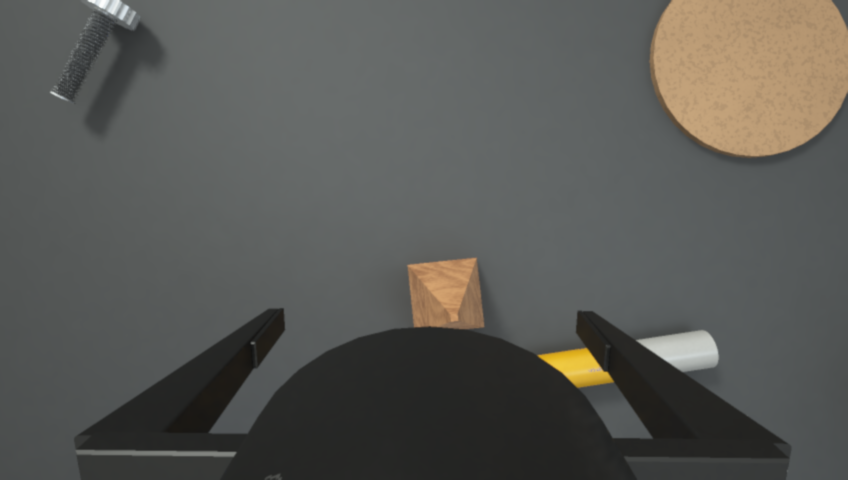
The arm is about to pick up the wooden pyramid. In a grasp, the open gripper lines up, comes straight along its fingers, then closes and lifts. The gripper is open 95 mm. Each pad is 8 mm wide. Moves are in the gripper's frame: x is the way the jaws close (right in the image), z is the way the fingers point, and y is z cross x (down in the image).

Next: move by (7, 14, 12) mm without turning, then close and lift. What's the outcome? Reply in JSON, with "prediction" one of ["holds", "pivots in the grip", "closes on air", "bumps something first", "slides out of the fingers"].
{"prediction": "closes on air"}

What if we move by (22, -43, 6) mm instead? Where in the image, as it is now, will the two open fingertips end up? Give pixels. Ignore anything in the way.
(351, 185) and (652, 186)

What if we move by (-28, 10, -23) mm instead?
(166, 382) and (499, 385)

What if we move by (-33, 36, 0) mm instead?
(196, 415) and (471, 418)

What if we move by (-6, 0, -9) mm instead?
(256, 330) and (565, 333)

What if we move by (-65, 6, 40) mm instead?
(159, 293) and (388, 294)

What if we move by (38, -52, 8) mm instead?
(399, 157) and (700, 158)
